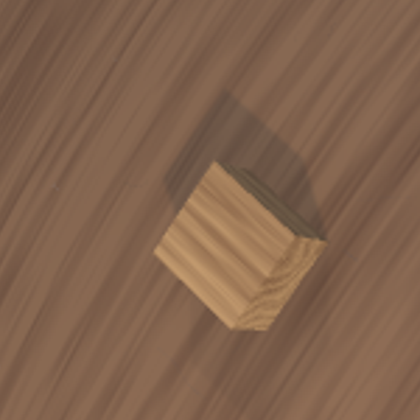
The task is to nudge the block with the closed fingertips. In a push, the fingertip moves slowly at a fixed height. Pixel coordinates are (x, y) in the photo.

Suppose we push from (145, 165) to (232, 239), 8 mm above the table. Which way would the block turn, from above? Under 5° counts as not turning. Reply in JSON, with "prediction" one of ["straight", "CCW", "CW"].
{"prediction": "straight"}
